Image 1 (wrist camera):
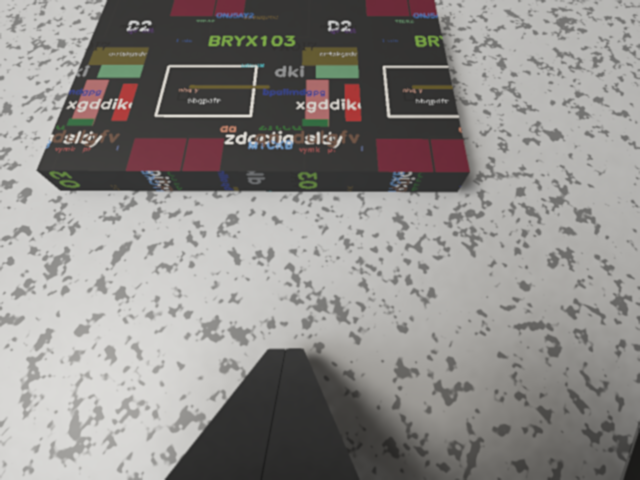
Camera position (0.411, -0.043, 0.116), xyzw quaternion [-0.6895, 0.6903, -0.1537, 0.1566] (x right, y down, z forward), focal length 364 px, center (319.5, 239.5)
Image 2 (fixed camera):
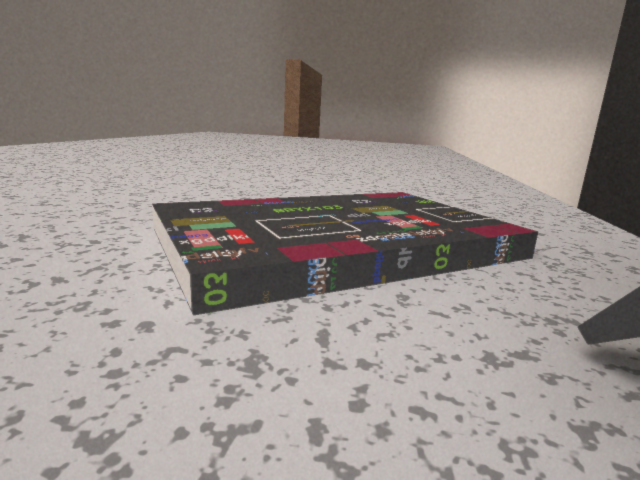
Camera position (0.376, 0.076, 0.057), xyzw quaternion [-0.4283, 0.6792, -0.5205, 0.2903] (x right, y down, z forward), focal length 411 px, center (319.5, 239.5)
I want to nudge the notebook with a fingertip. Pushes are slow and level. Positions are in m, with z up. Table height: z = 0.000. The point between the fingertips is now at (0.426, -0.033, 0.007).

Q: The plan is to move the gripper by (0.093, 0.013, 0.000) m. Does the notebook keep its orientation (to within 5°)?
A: Yes
